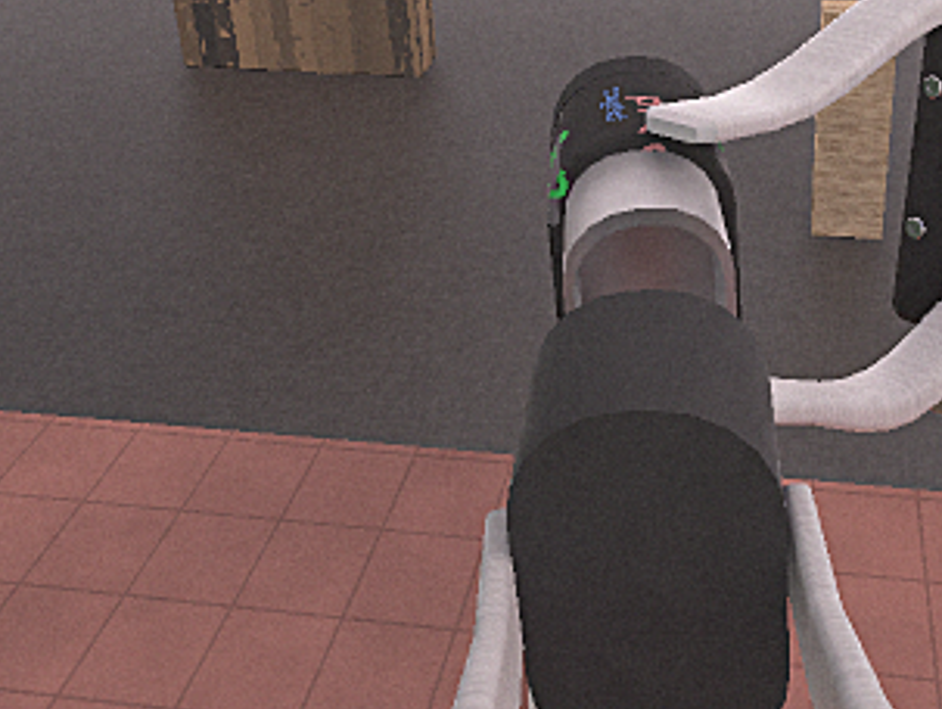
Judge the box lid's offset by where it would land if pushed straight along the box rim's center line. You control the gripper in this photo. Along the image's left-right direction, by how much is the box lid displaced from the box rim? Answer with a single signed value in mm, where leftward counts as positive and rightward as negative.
+1 mm

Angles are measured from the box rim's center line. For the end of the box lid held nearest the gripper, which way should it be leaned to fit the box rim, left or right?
right

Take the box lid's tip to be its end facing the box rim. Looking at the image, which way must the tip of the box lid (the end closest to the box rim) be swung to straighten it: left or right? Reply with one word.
left

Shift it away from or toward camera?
Toward
